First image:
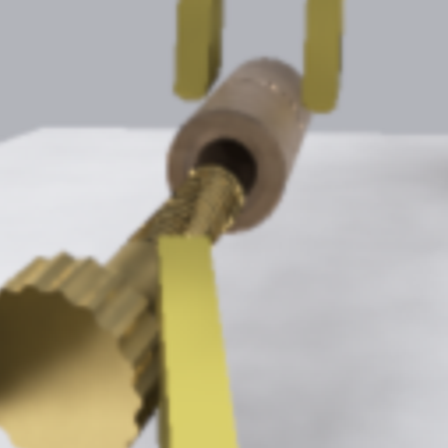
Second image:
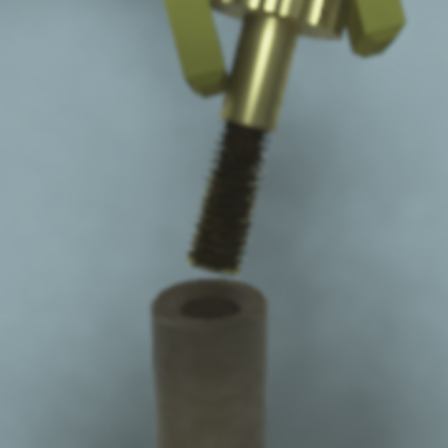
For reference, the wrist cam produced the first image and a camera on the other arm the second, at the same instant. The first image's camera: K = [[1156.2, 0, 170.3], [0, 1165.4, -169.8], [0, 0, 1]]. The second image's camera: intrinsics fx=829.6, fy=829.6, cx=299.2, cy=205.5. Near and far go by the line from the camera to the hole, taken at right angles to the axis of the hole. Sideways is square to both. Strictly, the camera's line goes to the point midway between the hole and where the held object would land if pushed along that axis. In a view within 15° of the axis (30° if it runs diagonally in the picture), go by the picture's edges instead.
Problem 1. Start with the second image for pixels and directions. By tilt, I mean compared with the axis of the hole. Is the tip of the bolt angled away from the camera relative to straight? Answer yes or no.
no
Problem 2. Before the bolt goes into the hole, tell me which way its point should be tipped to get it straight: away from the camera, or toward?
Away
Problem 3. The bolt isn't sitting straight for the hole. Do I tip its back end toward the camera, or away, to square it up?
Toward
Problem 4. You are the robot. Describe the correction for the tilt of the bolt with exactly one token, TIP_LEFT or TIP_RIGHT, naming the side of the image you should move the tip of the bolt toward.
TIP_RIGHT
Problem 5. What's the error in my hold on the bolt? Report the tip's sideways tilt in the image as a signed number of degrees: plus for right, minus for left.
-14.1°
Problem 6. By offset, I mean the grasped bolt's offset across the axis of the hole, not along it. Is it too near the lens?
No
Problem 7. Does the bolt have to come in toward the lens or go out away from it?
in
